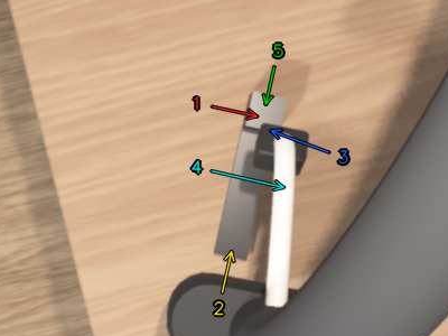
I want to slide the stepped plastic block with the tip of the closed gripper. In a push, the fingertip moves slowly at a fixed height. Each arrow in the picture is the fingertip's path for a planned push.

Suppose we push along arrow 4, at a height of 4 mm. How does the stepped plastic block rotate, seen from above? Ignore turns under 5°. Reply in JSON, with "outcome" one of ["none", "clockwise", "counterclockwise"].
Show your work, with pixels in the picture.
The push goes from (211, 171) to (283, 187).
In the picture, it goes mostly right.
The center of mass is at (253, 154).
The push's line passes below the center of mass.
Pushing right, below the center of mass, turns it counterclockwise.
Answer: {"outcome": "counterclockwise"}
